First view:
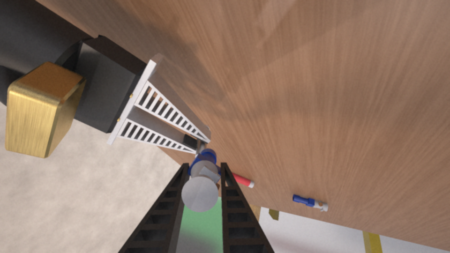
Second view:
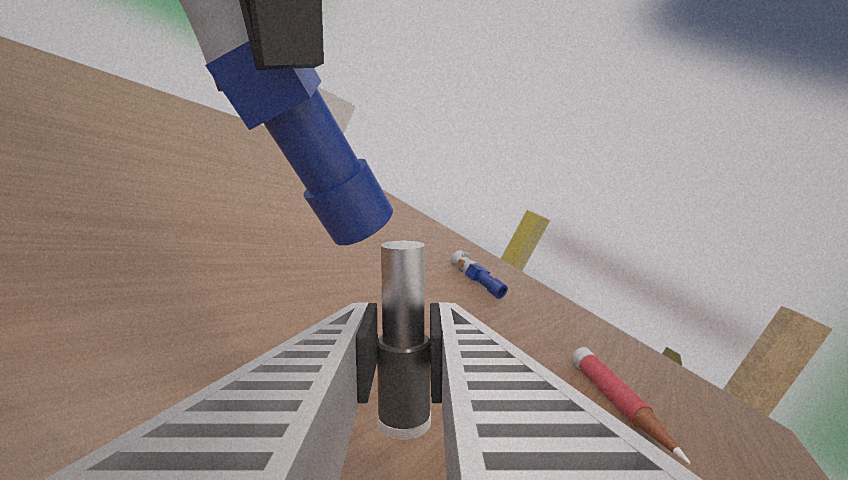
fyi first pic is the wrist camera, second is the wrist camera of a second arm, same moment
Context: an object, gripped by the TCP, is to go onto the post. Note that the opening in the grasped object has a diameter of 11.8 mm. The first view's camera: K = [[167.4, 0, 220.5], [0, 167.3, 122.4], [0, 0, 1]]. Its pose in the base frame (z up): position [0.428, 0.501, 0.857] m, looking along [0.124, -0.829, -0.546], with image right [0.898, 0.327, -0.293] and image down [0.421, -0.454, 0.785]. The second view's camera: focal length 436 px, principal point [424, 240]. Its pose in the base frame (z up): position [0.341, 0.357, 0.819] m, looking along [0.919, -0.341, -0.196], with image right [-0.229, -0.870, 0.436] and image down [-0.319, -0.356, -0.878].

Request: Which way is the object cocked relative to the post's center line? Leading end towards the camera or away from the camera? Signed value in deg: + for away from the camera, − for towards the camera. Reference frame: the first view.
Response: 32
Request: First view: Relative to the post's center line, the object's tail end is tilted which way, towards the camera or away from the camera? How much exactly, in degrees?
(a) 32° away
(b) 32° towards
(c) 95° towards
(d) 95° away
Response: b
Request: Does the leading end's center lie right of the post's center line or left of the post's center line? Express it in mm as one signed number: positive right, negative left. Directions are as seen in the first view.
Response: 8.2
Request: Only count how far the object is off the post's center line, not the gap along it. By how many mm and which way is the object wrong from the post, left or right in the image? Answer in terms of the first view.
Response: 8.2 mm right
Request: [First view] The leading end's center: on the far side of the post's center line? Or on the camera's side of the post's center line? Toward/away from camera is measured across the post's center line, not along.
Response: Camera's side
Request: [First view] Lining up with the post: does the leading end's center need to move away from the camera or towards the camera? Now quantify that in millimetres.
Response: Away, 7.4 mm
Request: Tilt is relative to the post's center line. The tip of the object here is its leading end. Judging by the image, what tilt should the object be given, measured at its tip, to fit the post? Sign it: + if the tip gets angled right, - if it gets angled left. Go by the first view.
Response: -3°
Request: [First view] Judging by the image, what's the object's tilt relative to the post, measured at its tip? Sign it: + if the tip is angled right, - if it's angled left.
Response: 3°
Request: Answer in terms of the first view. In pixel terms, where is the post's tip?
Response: [200, 157]
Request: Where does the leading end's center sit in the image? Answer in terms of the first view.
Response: [208, 156]
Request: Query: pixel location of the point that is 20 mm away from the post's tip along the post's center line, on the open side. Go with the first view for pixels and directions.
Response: [198, 172]
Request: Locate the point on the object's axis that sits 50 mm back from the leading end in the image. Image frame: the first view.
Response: [204, 174]
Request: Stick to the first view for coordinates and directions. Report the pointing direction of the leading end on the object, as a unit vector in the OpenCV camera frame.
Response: [-0.02, -0.06, 1.00]
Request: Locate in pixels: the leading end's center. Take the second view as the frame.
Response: [363, 225]
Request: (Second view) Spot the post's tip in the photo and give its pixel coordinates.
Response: [402, 244]
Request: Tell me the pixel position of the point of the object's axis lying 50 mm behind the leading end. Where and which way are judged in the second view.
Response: [250, 40]
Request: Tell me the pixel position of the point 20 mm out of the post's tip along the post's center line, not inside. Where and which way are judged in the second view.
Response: [402, 167]
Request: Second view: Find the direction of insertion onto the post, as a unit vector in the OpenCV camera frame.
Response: [0.00, 0.98, 0.18]
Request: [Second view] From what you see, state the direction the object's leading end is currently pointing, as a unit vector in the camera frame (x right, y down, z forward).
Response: [0.43, 0.78, 0.46]
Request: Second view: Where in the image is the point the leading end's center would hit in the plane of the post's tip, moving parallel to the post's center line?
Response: [364, 242]
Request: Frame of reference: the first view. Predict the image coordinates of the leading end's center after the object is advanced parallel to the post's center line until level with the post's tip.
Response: [208, 153]
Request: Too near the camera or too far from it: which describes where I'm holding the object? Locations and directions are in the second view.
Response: Too far from it.
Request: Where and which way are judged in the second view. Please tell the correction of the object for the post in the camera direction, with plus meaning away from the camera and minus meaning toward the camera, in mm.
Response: -4.3 mm
